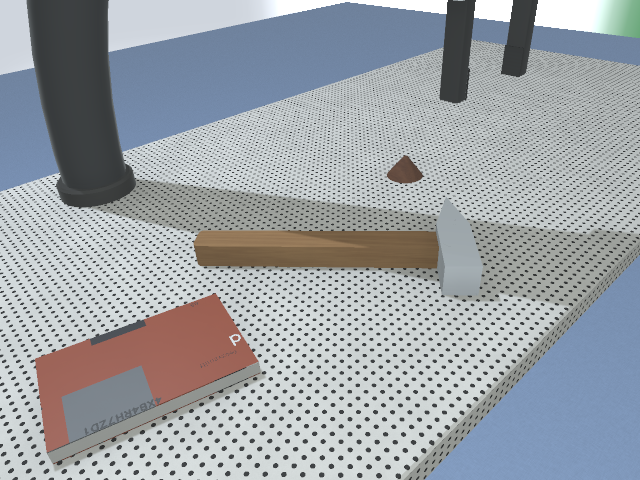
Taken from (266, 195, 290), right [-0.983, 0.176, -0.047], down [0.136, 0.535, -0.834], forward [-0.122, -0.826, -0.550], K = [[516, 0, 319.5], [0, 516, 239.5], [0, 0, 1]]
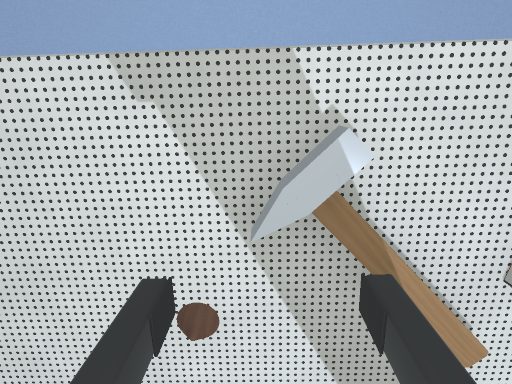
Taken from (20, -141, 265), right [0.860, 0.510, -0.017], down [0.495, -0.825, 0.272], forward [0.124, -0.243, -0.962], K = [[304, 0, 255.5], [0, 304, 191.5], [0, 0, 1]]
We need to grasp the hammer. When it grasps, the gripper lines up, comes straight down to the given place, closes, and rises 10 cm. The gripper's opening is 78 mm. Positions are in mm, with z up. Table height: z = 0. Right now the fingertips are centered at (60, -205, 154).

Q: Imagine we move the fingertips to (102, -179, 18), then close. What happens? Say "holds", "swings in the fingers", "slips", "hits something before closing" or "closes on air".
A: hits something before closing

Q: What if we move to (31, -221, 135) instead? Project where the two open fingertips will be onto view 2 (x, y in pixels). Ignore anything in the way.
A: (114, 268) and (276, 265)

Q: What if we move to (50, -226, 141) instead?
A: (142, 301) and (307, 298)
